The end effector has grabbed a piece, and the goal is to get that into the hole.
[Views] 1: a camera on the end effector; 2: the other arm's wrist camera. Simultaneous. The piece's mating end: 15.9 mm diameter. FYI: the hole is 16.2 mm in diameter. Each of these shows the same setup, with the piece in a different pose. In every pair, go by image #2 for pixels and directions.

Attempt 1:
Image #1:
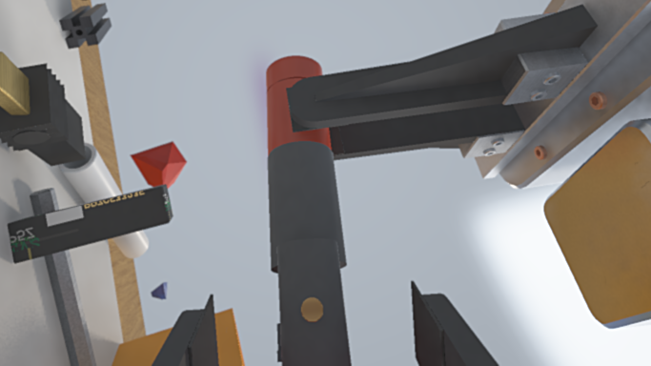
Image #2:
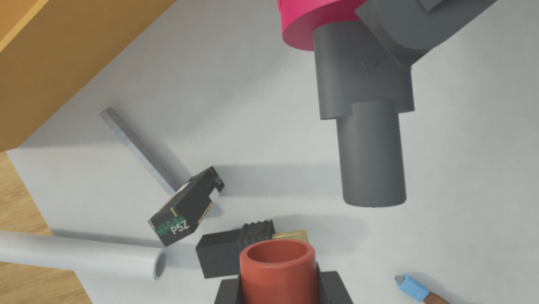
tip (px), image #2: [374, 200]
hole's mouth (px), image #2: [277, 250]

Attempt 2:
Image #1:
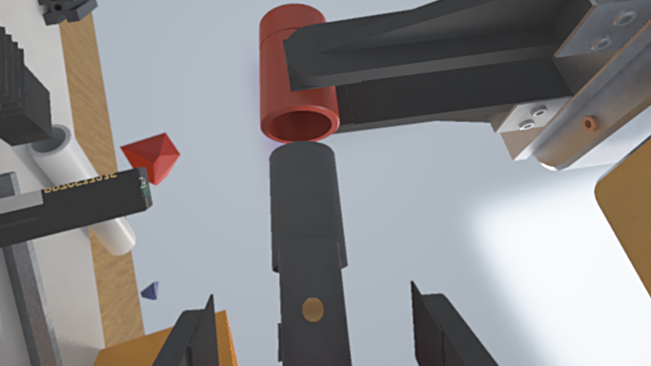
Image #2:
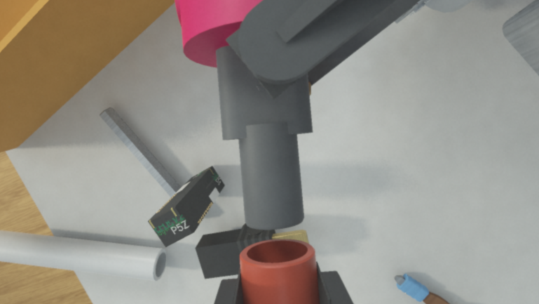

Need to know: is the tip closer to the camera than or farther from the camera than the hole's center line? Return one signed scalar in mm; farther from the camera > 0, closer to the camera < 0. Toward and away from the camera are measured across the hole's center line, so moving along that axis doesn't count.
0.0
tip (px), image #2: [274, 221]
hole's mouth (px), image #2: [277, 250]

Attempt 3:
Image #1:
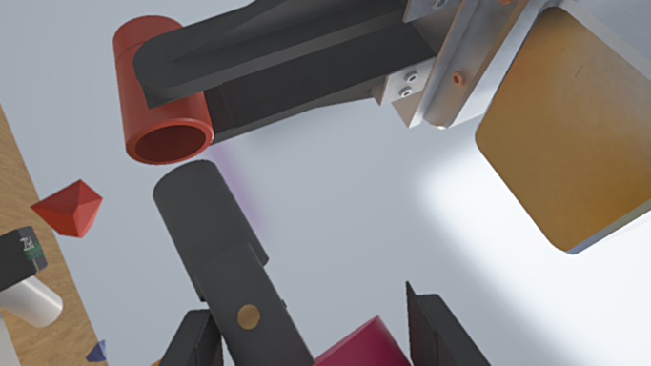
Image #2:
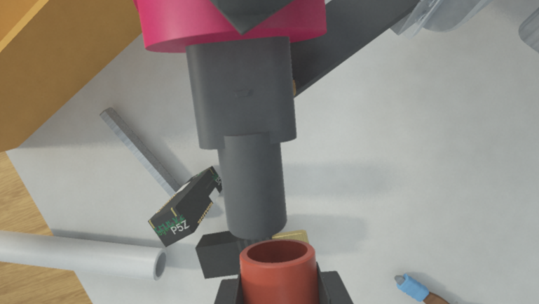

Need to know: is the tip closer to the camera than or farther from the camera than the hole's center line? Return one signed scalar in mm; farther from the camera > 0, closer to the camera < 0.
-0.4
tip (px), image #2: [257, 223]
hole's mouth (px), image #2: [277, 250]

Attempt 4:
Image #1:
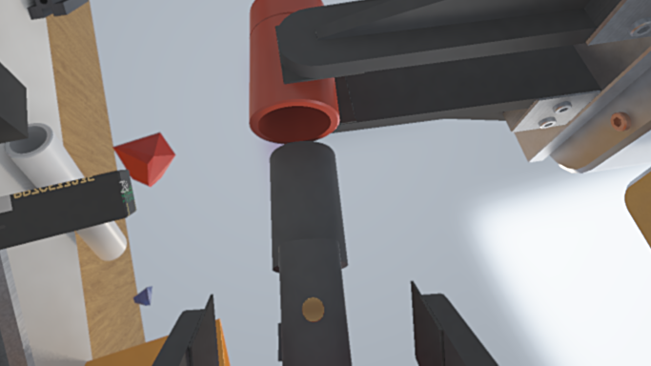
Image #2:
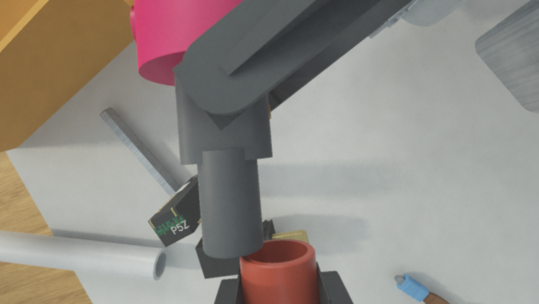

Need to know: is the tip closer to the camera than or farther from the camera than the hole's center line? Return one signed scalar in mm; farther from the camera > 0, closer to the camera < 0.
-0.4
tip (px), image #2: [234, 247]
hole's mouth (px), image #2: [277, 250]

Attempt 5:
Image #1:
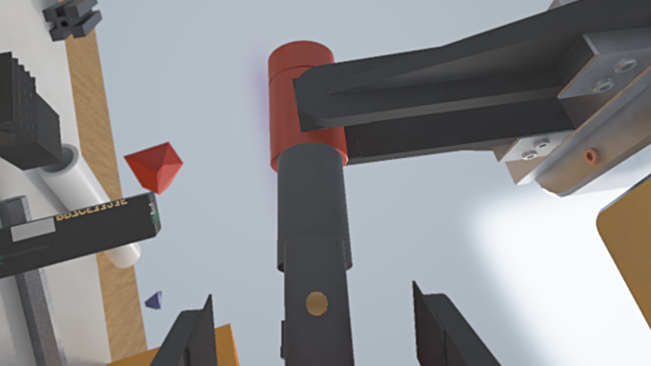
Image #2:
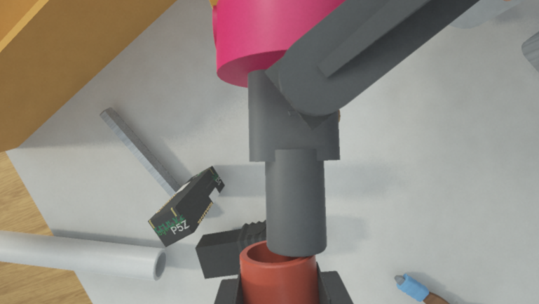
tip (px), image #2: [296, 246]
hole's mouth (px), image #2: [277, 250]
